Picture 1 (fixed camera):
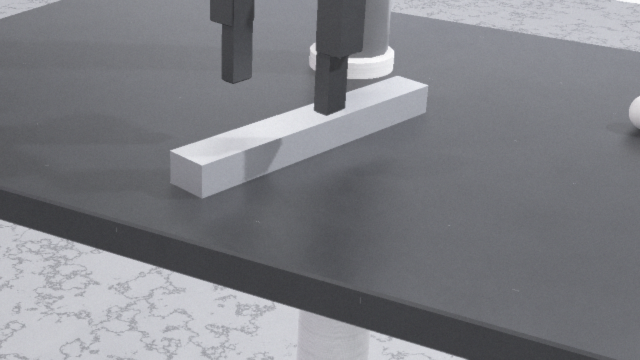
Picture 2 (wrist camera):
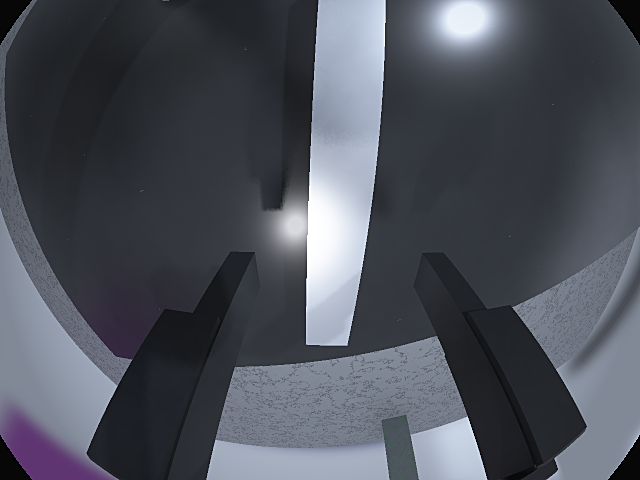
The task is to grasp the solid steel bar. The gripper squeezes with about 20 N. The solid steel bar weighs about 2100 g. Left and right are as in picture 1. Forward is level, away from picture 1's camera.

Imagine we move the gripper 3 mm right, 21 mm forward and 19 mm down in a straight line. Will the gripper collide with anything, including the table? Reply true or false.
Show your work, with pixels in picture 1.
Path of the gripper's tip: (281, 95) to (284, 108)
Height above the table: 53 mm to 34 mm
Nothing is in the way.
Answer: false
